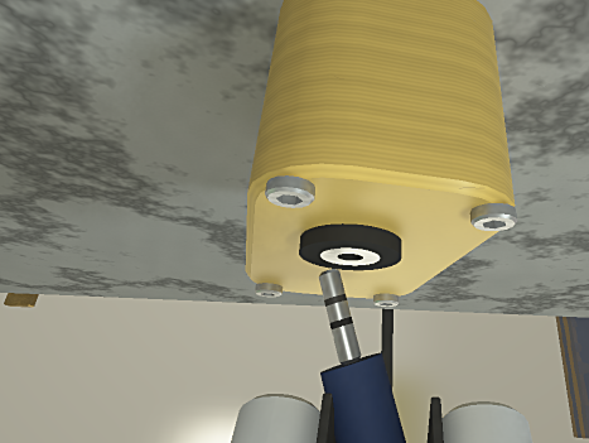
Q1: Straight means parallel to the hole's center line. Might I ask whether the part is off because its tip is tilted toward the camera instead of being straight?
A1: Yes
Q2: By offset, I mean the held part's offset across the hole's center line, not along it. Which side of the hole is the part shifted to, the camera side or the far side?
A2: The far side, 2 mm.
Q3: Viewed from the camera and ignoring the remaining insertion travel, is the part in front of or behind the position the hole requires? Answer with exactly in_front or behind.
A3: behind
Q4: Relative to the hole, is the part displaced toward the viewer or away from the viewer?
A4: Away from the viewer
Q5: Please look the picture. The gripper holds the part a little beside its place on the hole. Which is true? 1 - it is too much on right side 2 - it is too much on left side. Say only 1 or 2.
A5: 2
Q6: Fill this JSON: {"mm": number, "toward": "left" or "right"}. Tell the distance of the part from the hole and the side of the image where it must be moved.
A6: {"mm": 3, "toward": "right"}
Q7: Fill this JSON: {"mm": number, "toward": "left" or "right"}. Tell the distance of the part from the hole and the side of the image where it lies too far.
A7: {"mm": 3, "toward": "left"}
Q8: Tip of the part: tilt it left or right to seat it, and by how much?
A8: Right by 19°
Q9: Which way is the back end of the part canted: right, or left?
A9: It's canted right.
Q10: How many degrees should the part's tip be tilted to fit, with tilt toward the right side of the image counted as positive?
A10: 19°
